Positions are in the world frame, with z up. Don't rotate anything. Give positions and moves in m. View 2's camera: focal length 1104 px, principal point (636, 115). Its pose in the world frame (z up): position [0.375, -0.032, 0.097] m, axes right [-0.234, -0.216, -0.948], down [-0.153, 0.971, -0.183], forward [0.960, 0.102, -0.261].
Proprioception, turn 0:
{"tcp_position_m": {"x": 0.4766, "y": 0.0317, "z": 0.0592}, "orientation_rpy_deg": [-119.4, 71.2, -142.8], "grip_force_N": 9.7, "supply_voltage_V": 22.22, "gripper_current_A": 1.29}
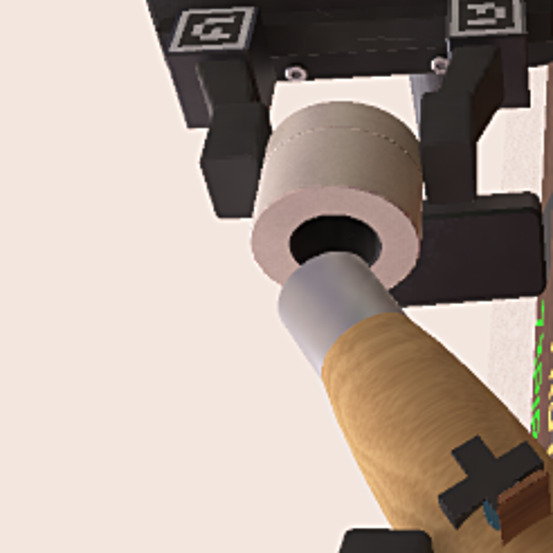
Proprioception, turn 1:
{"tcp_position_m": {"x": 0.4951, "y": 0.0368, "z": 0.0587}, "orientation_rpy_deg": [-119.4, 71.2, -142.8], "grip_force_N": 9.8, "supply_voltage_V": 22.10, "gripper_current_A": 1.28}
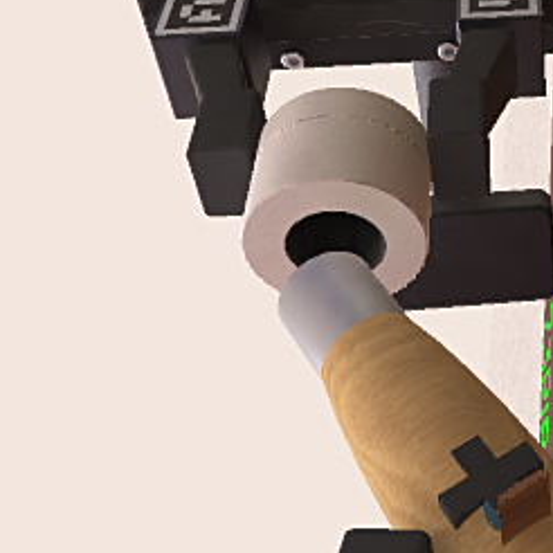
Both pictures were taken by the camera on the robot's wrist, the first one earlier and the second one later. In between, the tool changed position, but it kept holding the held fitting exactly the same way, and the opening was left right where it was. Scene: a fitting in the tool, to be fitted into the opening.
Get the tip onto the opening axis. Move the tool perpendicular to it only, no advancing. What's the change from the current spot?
{"x": 0.0029, "y": 0.0048, "z": -0.0016}
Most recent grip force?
9.8 N
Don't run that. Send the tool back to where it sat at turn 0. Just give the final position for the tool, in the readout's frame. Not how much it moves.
{"x": 0.4766, "y": 0.0317, "z": 0.0592}
